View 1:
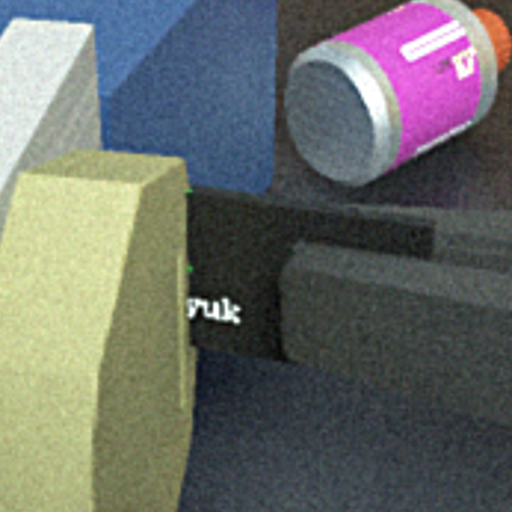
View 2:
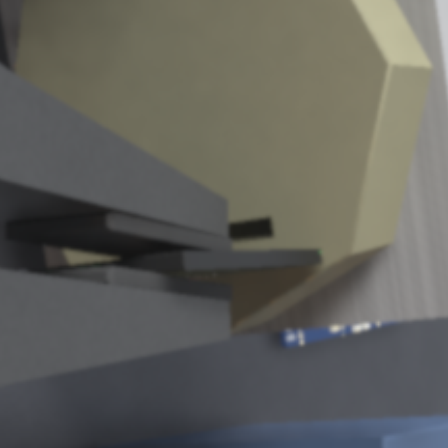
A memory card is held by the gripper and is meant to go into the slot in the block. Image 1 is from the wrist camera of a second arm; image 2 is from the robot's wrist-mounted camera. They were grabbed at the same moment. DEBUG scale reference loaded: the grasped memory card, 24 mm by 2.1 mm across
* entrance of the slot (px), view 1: [181, 332]
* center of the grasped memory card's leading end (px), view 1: [189, 268]
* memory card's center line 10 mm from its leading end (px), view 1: [261, 279]
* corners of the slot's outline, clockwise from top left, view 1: [181, 248], [185, 398], [181, 410], [177, 260]
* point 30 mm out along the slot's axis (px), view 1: [403, 356]
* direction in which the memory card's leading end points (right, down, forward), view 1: [-0.96, -0.19, 0.22]
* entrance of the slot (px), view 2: [197, 237]
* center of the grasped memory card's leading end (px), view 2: [245, 264]
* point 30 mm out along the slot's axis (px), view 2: [56, 264]
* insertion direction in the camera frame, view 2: [0.46, -0.19, 0.87]
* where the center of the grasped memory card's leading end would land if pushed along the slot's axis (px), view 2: [247, 264]
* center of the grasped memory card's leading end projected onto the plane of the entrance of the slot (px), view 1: [187, 267]
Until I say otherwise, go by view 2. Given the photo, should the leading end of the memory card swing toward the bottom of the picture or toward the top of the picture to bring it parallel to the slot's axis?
up
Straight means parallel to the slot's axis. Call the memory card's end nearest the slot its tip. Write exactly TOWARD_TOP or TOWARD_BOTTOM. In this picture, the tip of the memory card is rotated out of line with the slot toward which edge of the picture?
TOWARD_BOTTOM
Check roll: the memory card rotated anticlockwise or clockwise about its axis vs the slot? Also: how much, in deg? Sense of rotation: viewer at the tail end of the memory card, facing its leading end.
0.8° clockwise
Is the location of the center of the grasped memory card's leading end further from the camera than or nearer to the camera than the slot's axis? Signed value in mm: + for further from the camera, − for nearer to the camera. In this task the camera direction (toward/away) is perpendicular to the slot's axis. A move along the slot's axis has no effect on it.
-7
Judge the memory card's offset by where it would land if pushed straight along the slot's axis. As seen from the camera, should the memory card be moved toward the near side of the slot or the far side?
far
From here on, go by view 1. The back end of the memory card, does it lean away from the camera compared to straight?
No
